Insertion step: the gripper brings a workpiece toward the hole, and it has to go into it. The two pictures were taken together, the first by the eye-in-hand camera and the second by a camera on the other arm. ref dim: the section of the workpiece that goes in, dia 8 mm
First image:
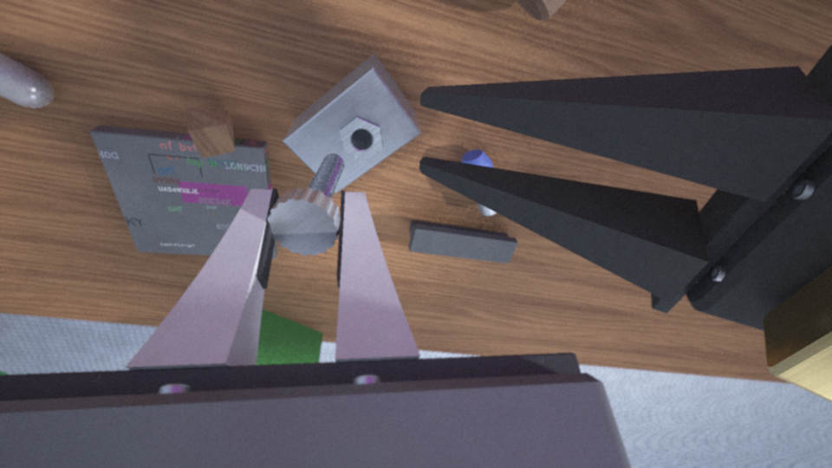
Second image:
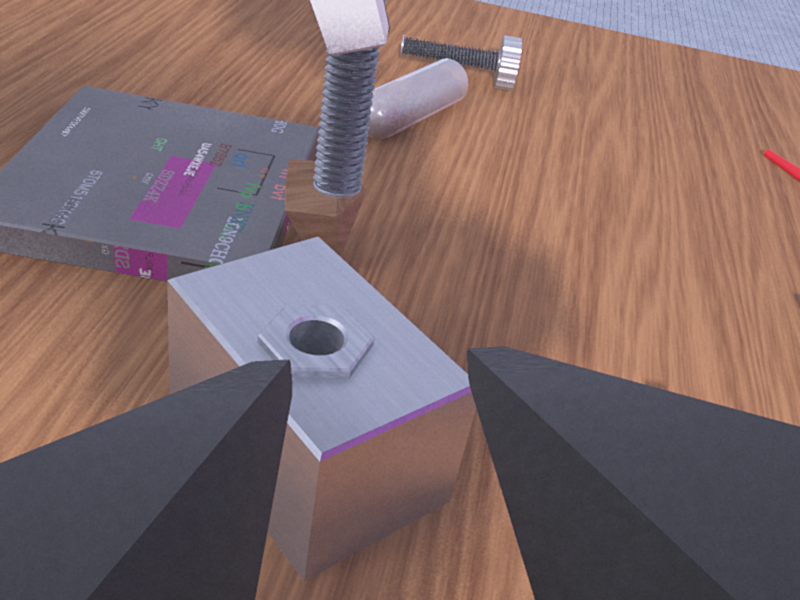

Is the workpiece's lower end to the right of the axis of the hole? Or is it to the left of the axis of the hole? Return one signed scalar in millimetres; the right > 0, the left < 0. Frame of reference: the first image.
-9.3

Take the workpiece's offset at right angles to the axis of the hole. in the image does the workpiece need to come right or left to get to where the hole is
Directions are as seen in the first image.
right

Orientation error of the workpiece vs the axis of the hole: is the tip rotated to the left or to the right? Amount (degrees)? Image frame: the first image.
6° right

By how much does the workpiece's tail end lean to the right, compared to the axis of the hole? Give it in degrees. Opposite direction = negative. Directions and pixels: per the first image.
-6
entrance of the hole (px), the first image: (361, 140)
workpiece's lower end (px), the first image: (334, 162)
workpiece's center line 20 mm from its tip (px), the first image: (322, 188)
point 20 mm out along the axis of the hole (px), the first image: (359, 160)
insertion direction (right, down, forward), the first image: [-0.09, -0.59, 0.80]
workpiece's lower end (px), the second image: (336, 188)
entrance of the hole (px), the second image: (317, 334)
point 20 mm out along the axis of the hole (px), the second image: (328, 237)
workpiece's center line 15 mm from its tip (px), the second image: (347, 99)
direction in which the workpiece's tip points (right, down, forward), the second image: [-0.15, 0.84, 0.52]
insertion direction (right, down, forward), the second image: [-0.15, 0.79, 0.60]
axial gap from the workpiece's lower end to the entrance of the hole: 23.5 mm
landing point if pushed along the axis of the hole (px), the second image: (323, 301)
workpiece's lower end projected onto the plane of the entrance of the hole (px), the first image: (339, 139)
